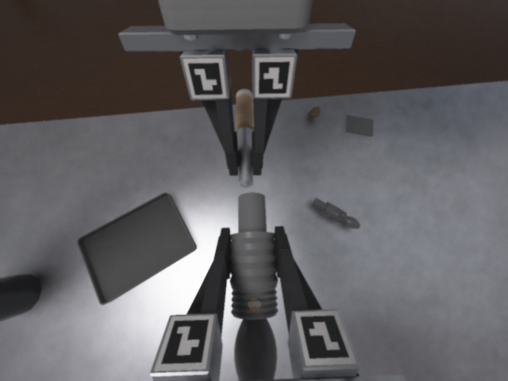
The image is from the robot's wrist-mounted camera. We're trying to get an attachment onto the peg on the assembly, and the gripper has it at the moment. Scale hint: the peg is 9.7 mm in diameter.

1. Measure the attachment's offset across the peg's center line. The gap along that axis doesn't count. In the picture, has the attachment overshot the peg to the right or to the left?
It has overshot to the right.
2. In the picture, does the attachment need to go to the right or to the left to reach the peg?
It needs to go to the left.
